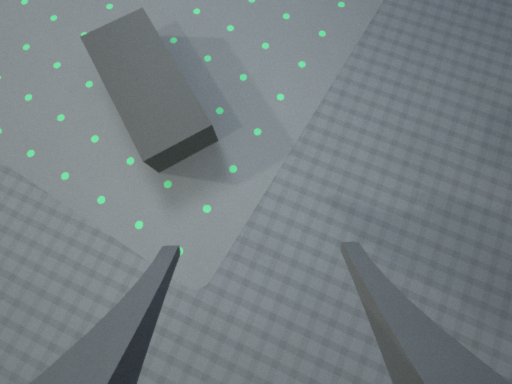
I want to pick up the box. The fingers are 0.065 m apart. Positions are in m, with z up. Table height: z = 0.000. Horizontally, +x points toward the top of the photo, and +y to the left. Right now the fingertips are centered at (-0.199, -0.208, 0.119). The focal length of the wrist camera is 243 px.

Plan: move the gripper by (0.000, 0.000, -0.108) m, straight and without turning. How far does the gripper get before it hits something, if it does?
All the way

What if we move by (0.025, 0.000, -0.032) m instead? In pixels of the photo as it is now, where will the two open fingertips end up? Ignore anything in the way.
(201, 202) and (318, 199)

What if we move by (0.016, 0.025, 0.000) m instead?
(123, 209) and (278, 206)

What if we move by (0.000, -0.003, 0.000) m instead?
(186, 248) and (347, 245)

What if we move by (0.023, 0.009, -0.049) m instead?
(193, 209) and (297, 207)

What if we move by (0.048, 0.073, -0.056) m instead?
(104, 174) and (199, 172)

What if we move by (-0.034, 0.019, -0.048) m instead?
(170, 309) and (284, 307)

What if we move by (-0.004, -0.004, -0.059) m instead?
(216, 253) and (318, 251)
